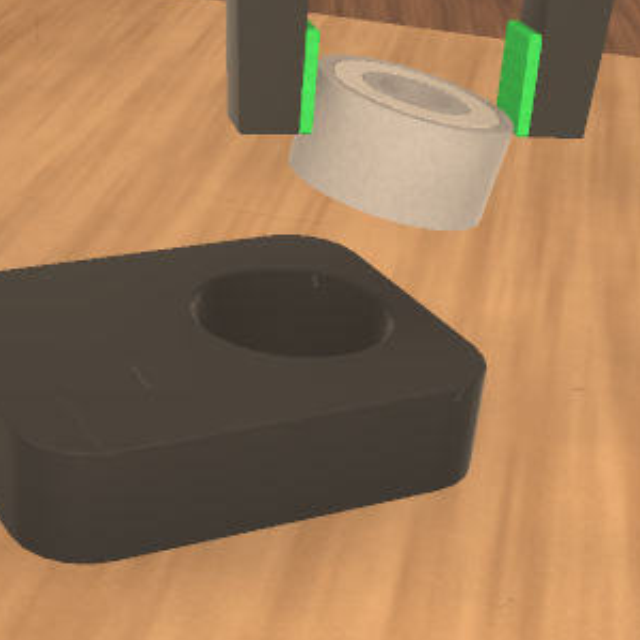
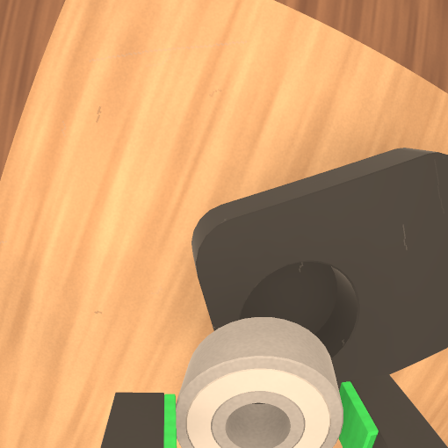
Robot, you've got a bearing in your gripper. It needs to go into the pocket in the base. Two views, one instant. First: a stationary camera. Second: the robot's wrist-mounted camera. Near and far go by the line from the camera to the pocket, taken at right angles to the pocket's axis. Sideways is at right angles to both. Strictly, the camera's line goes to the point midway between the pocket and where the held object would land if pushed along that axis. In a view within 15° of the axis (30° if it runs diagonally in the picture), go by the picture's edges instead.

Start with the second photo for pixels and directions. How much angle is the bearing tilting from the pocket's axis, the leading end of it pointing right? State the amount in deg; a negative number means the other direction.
11
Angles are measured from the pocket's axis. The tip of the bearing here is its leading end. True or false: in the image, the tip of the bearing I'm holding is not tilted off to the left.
True
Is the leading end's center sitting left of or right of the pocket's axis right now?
left
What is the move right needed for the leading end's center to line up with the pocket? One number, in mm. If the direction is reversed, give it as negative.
15
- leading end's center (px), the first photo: (384, 187)
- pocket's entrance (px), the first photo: (292, 309)
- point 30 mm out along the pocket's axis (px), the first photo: (309, 135)
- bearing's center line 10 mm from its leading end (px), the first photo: (404, 129)
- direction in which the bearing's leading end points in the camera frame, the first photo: [-0.28, 0.83, 0.49]
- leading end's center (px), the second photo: (259, 382)
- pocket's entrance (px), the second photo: (300, 322)
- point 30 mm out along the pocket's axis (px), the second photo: (340, 383)
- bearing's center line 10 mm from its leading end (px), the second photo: (258, 409)
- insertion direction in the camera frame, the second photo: [0.03, -0.16, 0.99]
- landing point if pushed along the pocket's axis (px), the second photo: (245, 341)
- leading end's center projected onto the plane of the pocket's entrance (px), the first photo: (371, 296)
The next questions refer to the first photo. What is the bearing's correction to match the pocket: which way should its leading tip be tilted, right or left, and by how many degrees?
Right, 11 degrees
